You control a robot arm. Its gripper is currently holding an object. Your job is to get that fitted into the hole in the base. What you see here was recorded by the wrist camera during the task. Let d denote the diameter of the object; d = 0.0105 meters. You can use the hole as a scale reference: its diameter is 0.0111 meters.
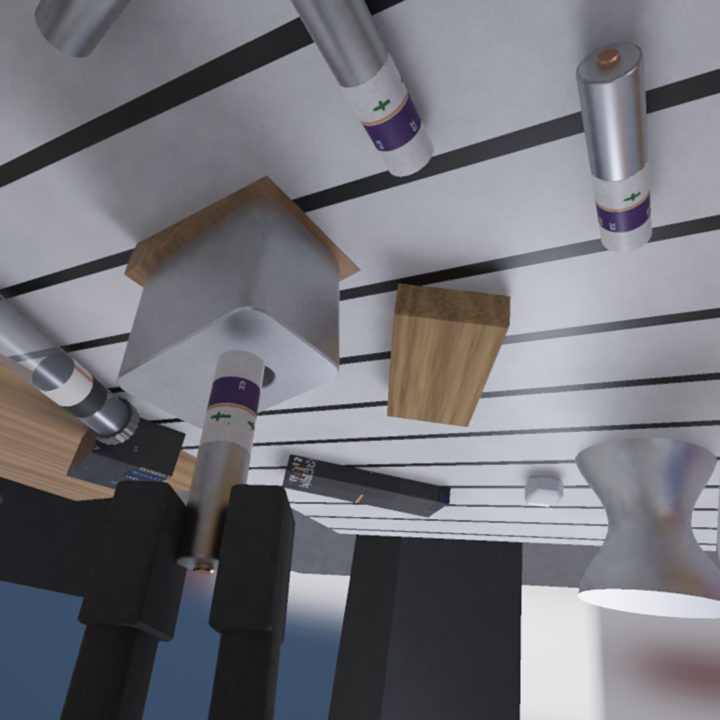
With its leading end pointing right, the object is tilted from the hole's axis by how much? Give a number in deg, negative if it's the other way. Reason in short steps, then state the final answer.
Leading end at (241, 362)
30 mm back along its center line: (218, 490)
If it were straight, that would be at (225, 487)
The difference has a component of 6.8 px left
At about 5.3 px/mm, that's 6.8 / 5.3 = 1.3 mm
Its back end leans asin(1.3 / 30) = 2° that way, so its leading end points right
=> +2
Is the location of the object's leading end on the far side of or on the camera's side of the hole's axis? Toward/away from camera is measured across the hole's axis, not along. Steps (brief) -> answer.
Leading end at (241, 362), hole at (252, 376)
Gap along the axis ≈ 5.0 mm
Pushed straight in, it lands at (243, 344)
Its miss has a component of 30.5 px towards the camera
Scale that way ≈ 2.44 px/mm
Offset = 30.5 / 2.44 = 12.5 mm
=> Camera's side
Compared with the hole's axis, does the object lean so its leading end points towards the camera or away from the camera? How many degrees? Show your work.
If it were straight, the object would be seen about 54° from end-on
It's seen about 57° from end-on
Its back end leans 57 - 54 = 3° away from the camera, so its leading end points towards the camera
=> 3° towards
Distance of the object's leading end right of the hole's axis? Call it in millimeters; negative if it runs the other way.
-2.9
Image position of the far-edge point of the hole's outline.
(250, 388)
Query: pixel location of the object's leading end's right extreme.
(263, 365)
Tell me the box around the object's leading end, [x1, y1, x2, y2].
[218, 349, 263, 374]
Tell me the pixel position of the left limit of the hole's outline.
(229, 374)
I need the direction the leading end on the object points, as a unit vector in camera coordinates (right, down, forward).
[0.03, -0.83, 0.56]
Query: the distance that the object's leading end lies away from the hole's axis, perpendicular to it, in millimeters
12.8
